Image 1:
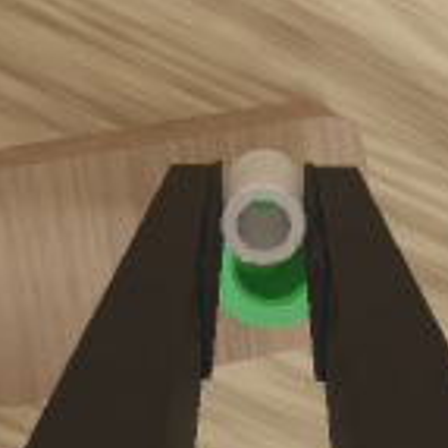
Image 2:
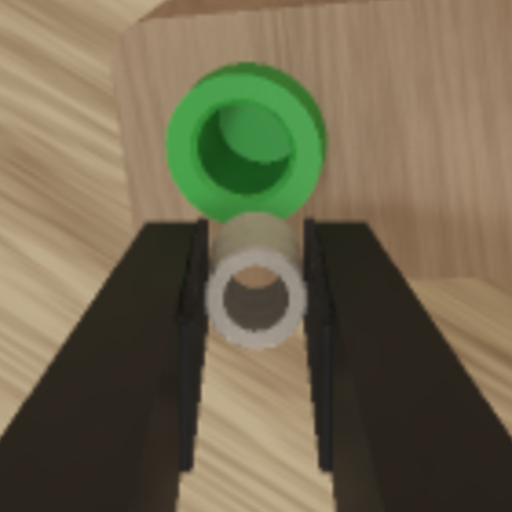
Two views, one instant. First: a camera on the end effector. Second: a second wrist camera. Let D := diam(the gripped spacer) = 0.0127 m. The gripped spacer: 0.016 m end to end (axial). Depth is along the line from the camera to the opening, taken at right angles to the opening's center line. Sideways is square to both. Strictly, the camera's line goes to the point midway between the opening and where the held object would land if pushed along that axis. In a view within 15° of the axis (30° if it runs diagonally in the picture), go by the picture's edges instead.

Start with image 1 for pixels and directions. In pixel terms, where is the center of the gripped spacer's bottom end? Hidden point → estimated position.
(263, 186)

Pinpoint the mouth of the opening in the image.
(274, 263)

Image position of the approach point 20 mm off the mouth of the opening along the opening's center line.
(302, 307)

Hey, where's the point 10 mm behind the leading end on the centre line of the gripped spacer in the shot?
(263, 210)

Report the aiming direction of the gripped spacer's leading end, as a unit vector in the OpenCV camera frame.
[0.02, -0.20, 0.98]

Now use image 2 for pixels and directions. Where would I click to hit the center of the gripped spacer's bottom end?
(256, 257)

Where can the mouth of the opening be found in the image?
(242, 151)

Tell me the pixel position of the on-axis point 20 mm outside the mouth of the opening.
(208, 207)

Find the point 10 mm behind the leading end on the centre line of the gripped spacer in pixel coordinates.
(256, 283)

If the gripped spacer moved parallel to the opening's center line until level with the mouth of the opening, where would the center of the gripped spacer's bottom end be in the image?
(259, 249)

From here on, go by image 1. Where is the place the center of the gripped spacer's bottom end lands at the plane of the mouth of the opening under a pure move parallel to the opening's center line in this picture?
(260, 182)

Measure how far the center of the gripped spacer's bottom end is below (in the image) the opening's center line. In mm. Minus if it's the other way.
-14.0

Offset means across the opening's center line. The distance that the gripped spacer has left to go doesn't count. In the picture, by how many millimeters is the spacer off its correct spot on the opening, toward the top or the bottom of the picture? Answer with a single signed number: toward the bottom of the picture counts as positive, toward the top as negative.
-14.0 mm

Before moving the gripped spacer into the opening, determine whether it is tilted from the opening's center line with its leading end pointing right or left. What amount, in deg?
Right, 11°

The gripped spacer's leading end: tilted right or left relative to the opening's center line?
Right

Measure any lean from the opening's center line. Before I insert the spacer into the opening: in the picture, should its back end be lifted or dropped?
Lifted

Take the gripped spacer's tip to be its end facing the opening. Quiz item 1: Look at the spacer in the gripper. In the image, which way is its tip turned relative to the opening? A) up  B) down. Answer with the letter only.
A

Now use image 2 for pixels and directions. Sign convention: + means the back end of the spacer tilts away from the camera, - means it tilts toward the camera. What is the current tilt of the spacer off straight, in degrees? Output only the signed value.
-11

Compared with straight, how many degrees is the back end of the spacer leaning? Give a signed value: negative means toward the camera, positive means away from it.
-11°
